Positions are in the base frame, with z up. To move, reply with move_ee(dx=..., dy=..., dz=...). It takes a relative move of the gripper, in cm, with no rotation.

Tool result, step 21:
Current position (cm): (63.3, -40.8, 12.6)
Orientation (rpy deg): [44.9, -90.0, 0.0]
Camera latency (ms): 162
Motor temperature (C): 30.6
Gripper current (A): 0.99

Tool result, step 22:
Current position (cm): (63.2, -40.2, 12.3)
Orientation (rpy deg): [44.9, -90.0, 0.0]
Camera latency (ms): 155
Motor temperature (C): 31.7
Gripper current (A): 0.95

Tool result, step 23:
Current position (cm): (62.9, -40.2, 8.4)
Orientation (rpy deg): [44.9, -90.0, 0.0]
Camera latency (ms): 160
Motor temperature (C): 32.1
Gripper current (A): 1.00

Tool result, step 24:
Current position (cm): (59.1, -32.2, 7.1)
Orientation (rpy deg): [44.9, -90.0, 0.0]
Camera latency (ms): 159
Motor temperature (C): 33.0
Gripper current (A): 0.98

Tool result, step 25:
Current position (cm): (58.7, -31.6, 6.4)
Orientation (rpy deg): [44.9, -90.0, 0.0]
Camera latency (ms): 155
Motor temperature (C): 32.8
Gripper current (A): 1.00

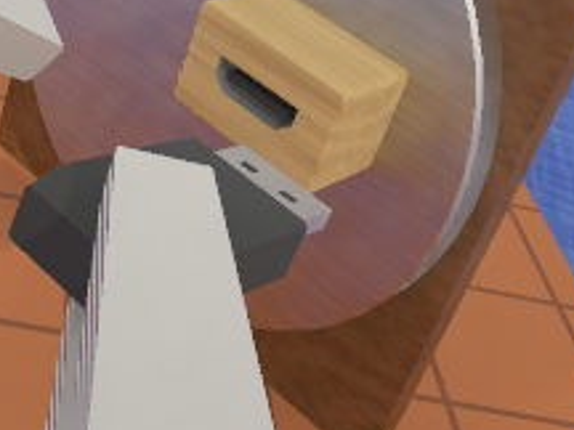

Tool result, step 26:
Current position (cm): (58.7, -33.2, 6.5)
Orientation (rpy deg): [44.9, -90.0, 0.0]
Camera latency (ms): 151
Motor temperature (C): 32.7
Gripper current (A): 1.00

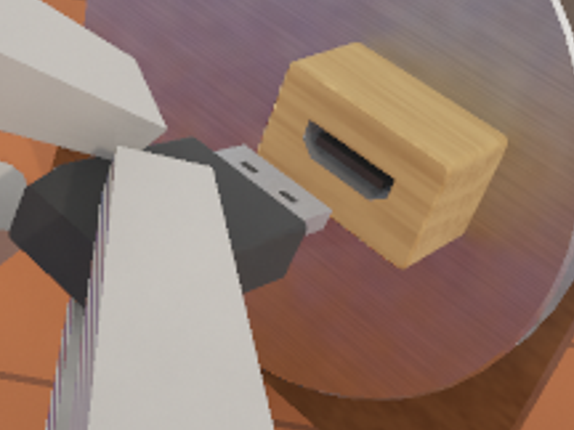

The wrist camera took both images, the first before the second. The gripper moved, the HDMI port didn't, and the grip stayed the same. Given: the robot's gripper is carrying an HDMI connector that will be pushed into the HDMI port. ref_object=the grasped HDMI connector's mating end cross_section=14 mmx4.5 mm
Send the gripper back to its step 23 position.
move_ee(dx=4.2, dy=-7.0, dz=1.9)
